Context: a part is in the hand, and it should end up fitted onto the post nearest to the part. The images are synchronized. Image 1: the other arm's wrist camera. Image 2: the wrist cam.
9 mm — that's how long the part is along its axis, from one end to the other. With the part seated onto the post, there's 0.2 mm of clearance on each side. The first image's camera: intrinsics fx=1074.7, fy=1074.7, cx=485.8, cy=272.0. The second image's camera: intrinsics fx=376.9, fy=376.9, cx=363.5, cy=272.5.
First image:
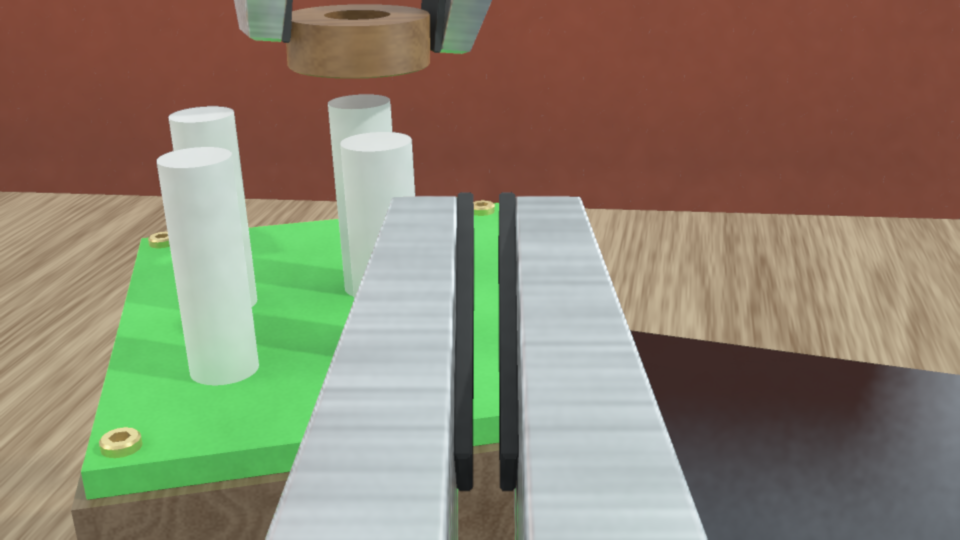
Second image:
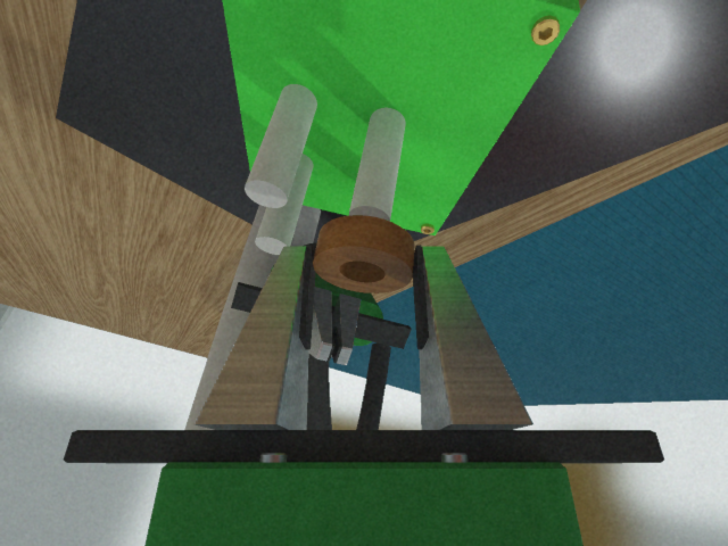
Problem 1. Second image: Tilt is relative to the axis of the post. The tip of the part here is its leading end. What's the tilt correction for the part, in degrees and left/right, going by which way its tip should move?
2° right
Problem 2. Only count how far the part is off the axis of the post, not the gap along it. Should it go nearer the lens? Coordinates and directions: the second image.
Yes
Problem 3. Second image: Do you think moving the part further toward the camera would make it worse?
No
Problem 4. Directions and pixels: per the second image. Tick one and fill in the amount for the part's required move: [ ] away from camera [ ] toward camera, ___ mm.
Toward camera, 1.1 mm
